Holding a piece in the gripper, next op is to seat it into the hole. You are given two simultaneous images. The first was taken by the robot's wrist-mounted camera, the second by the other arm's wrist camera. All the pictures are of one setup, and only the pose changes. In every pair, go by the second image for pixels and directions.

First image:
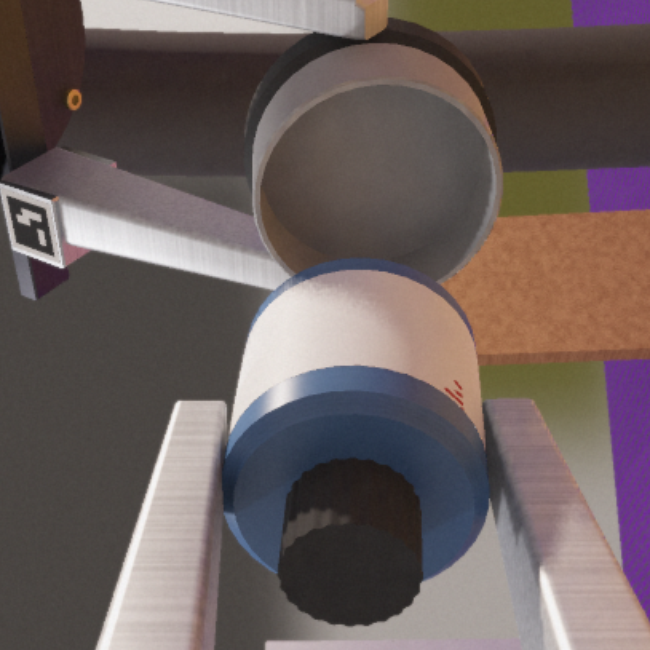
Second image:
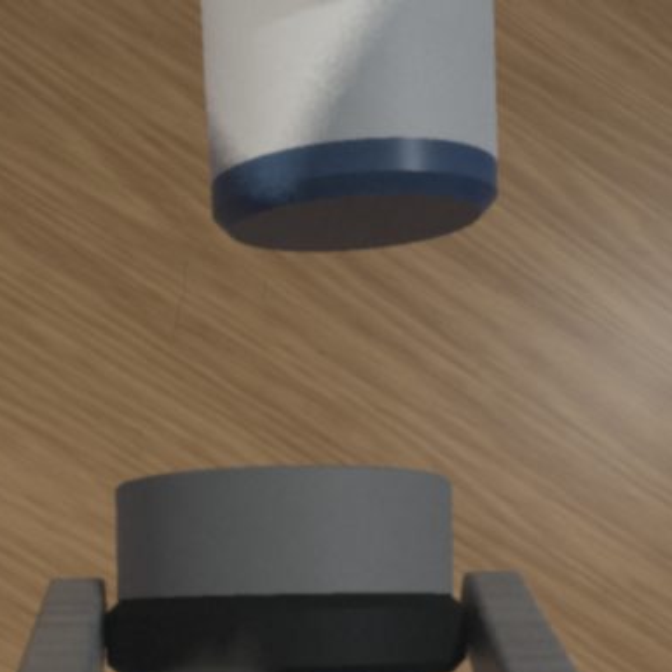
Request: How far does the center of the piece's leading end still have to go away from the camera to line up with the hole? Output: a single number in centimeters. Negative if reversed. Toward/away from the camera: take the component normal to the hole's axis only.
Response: 0.43
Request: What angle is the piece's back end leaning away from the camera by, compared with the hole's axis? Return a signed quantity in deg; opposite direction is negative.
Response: -6
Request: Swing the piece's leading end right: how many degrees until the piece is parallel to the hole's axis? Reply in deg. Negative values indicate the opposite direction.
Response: -2
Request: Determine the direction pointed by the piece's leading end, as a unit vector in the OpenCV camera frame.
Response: [0.05, 0.99, 0.10]

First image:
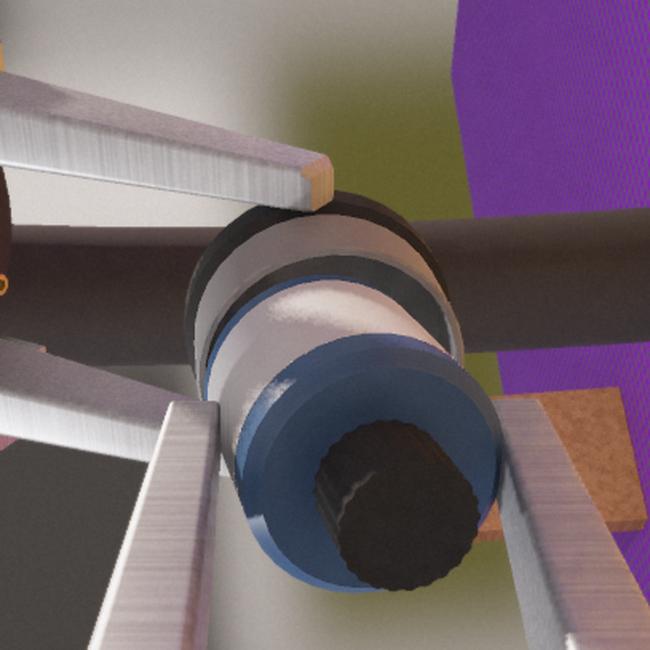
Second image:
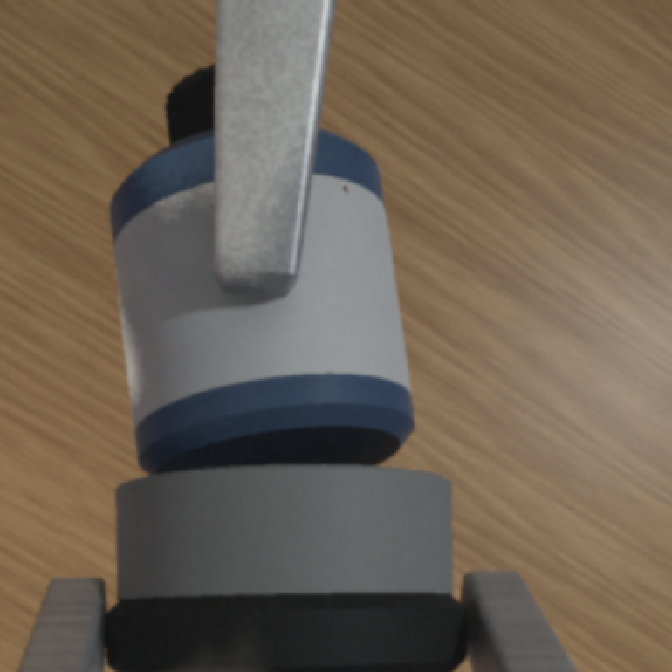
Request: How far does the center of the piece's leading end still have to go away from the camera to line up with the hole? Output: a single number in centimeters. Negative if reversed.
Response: 0.32
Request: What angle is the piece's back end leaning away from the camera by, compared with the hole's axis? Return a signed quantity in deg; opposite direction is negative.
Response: 6
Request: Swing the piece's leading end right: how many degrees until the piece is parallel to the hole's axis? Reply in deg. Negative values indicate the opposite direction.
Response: -6
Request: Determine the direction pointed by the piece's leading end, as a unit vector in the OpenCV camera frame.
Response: [0.12, 0.99, -0.11]

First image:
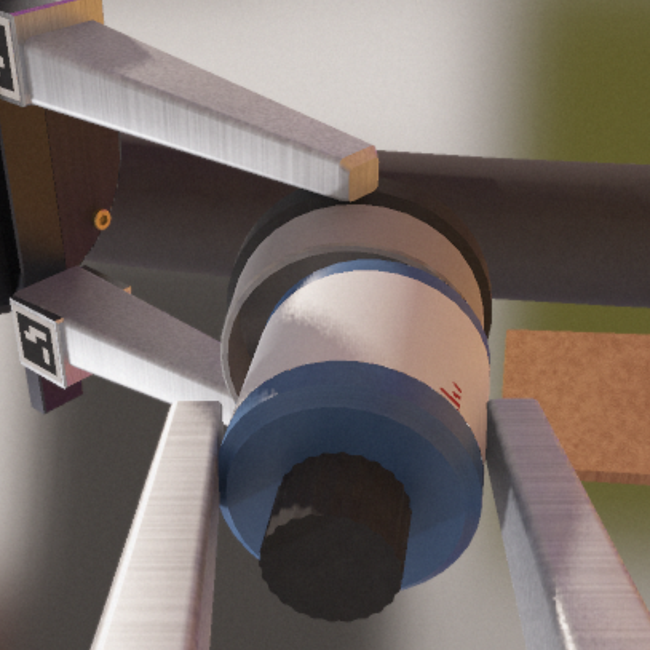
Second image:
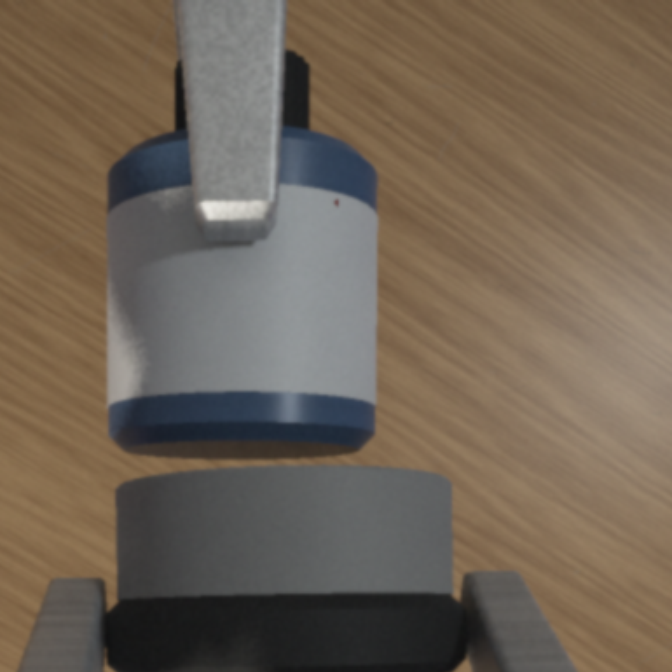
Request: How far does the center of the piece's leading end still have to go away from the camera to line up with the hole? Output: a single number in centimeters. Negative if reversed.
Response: -0.39
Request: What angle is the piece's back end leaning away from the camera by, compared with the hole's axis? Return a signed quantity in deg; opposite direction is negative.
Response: -3
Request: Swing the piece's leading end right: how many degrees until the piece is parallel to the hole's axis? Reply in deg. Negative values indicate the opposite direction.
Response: 1
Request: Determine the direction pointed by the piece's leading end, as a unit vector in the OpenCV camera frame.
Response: [0.00, 1.00, 0.06]

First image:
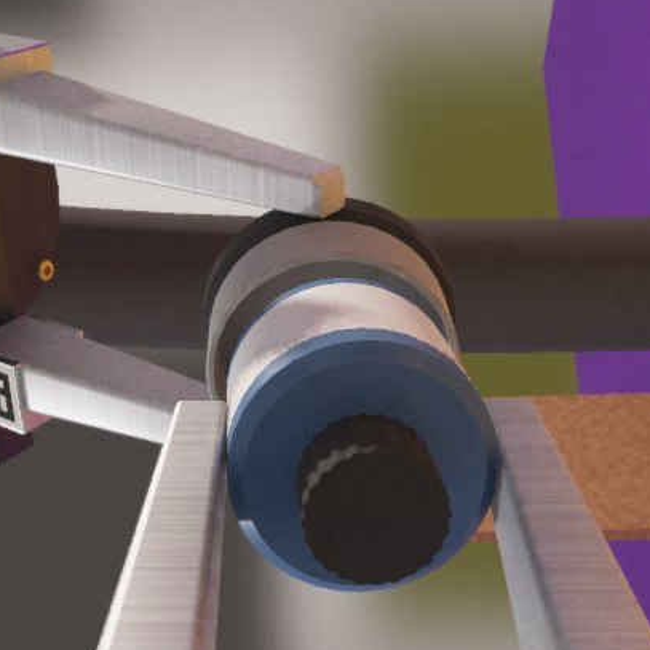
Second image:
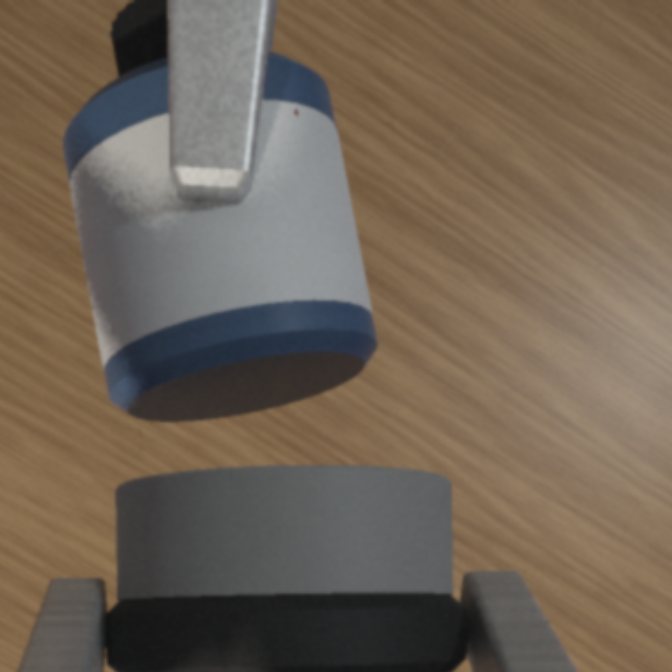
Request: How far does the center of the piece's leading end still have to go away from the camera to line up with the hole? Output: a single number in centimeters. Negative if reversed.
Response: 0.00
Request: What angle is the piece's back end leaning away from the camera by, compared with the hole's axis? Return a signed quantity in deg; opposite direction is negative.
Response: 2
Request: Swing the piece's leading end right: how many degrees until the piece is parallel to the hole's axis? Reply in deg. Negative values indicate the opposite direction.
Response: -10
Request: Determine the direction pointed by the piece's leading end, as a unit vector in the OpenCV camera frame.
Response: [0.18, 0.98, -0.03]

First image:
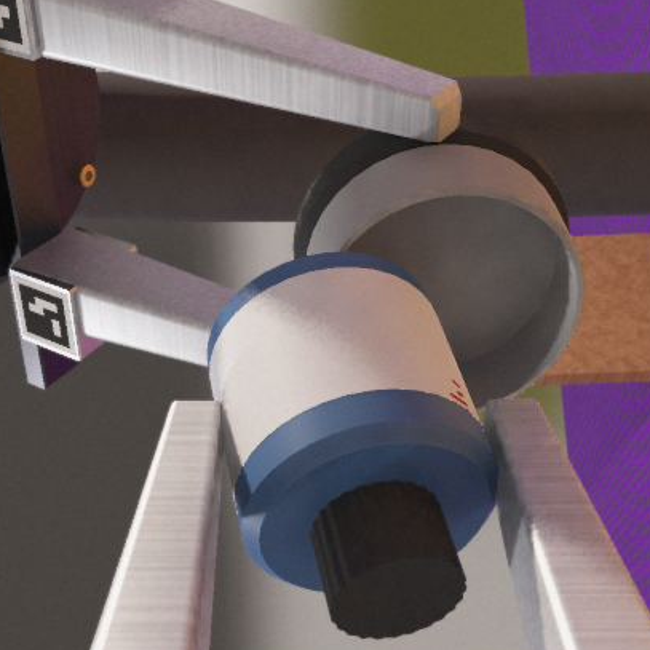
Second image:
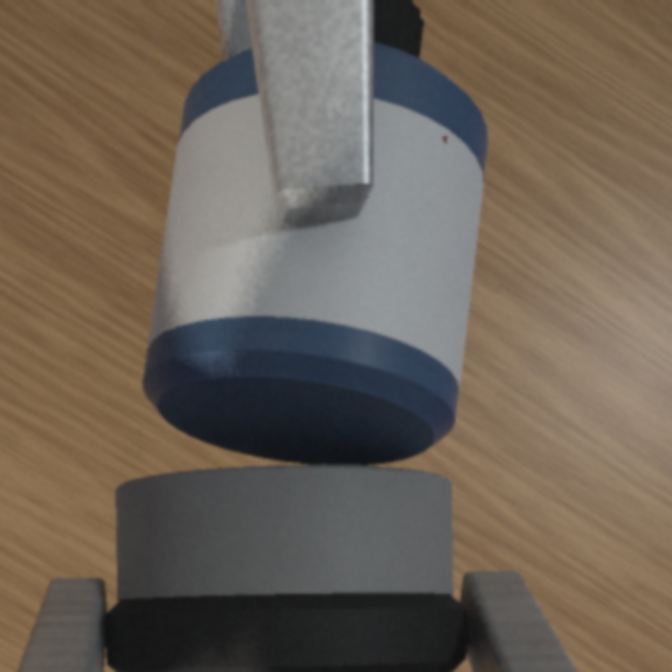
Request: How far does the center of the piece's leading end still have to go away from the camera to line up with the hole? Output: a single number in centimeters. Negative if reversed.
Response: 2.03
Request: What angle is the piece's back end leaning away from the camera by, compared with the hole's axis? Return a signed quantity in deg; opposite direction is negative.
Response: 8
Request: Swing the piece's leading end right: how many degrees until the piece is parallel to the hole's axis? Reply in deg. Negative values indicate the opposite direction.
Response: 8
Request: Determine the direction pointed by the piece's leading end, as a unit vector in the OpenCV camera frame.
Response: [-0.14, 0.98, -0.13]

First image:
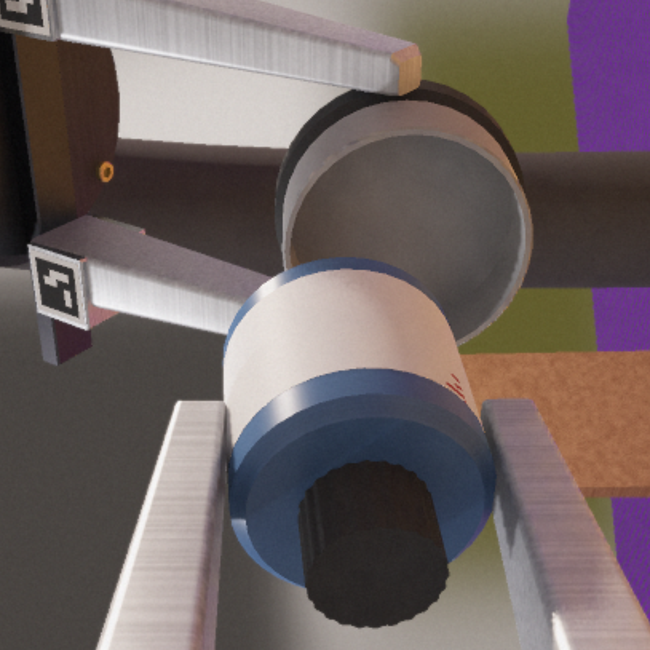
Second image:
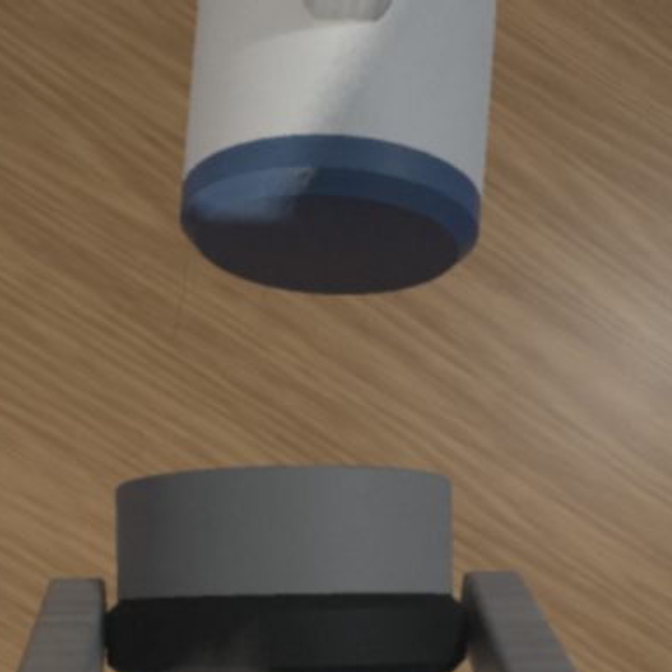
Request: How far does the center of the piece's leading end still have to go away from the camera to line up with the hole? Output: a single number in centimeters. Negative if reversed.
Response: 1.25
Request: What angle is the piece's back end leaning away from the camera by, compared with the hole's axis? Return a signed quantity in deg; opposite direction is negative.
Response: 4
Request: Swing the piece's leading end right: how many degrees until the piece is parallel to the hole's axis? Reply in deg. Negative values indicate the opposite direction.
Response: 6
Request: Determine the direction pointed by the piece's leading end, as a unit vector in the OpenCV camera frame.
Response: [-0.08, 0.99, -0.06]
